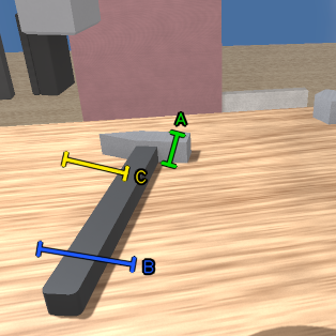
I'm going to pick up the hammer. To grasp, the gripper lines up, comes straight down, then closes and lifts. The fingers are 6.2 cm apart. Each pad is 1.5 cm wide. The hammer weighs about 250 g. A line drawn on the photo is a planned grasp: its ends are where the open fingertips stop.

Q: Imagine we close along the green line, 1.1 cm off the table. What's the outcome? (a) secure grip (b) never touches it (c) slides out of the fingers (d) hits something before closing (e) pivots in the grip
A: a
